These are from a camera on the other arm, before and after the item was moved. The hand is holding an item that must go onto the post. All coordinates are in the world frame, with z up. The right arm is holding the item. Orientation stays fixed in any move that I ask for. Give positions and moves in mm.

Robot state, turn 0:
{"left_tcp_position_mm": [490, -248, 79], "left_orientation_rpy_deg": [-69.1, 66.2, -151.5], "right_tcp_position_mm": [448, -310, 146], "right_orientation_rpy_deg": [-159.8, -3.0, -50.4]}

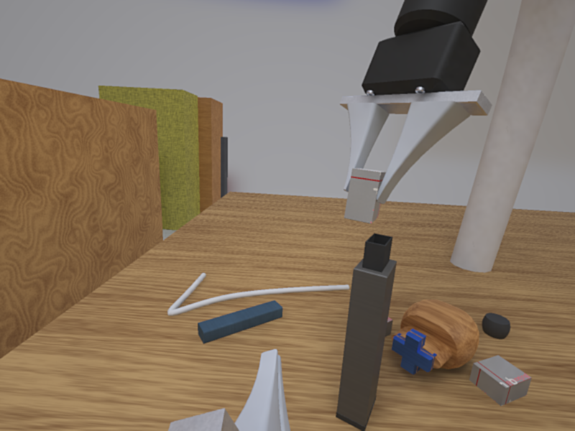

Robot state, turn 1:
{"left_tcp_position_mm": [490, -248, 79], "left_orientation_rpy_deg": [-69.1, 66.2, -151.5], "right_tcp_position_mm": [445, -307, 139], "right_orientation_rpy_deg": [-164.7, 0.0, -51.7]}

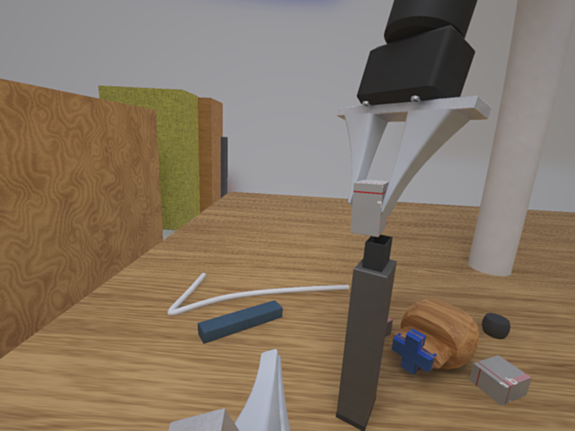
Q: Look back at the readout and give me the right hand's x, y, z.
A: [445, -307, 139]
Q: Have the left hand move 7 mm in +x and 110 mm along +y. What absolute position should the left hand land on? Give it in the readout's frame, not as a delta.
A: [497, -138, 79]
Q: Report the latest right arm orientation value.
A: [-164.7, 0.0, -51.7]
